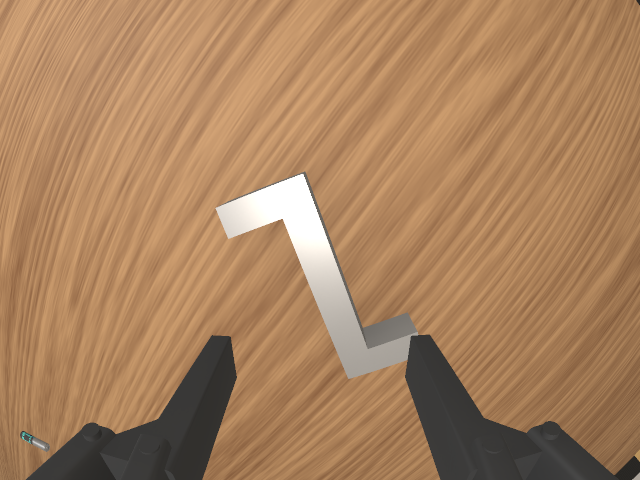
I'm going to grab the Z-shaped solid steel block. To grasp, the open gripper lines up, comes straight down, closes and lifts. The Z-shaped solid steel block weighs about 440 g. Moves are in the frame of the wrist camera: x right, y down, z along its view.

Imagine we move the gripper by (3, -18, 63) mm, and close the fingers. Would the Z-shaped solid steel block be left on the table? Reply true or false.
false

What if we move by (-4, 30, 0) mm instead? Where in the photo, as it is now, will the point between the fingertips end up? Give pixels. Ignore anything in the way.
(310, 437)

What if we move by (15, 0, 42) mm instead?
(353, 326)

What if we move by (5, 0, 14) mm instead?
(335, 347)

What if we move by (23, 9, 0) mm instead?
(391, 382)
